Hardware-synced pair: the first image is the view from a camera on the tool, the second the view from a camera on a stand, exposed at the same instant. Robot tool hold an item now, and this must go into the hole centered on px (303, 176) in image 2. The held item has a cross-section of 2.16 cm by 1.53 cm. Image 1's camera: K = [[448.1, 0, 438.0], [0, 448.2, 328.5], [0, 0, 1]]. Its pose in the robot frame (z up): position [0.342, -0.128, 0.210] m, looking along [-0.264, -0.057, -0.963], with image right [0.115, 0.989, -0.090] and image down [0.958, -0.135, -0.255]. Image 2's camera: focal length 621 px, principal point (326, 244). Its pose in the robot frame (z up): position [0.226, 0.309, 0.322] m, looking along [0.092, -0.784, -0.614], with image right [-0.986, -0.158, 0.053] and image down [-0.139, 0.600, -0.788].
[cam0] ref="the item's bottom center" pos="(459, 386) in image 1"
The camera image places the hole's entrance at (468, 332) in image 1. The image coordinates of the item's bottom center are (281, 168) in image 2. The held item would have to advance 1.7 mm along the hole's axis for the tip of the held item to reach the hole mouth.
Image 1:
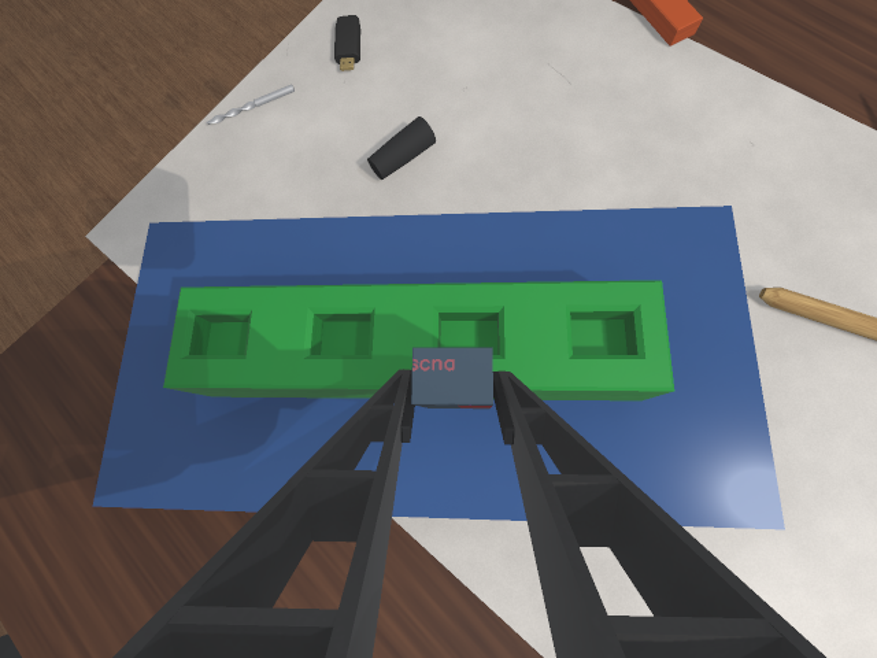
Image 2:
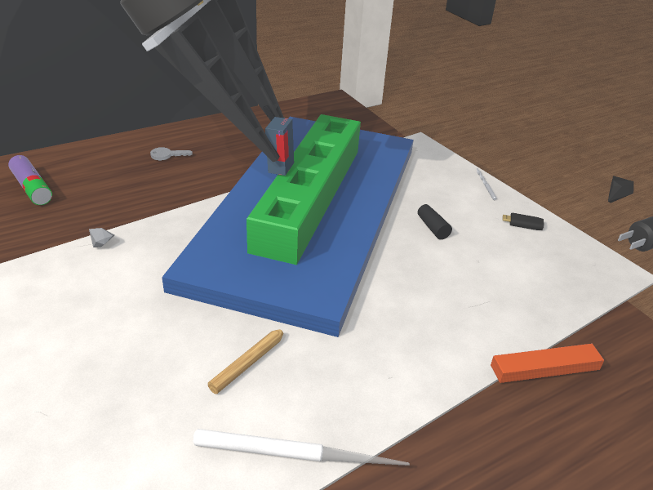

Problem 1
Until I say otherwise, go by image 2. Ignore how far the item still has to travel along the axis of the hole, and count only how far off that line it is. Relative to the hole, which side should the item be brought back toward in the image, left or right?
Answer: Right

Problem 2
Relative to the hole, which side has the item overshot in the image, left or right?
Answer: Left

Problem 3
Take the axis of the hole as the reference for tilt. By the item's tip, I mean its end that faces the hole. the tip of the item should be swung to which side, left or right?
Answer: left

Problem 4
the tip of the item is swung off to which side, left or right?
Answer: right

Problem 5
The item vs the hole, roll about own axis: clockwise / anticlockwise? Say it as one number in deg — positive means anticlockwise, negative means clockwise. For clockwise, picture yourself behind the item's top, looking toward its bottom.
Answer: 0.0

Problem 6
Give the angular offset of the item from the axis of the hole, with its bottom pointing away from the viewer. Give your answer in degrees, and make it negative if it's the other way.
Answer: -1.0

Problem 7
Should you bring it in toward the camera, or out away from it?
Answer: In toward the camera

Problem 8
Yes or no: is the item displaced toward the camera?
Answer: No

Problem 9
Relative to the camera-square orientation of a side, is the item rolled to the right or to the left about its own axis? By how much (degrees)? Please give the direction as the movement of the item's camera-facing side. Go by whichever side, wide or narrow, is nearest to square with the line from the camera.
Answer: Left, 21.6 deg
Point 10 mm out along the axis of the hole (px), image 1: (467, 325)
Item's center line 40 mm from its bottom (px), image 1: (452, 375)
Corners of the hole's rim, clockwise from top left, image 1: (438, 311), (498, 310), (499, 353), (437, 354)
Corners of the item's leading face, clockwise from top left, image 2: (277, 160), (294, 163), (285, 175), (268, 173)
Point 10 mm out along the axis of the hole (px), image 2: (303, 166)
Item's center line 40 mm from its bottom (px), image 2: (278, 124)
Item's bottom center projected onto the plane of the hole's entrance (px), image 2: (281, 169)
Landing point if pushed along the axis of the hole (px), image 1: (459, 387)

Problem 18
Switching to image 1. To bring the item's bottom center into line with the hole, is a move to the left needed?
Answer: No

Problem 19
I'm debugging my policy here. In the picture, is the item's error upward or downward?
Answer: Downward

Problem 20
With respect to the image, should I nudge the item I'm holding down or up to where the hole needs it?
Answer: up
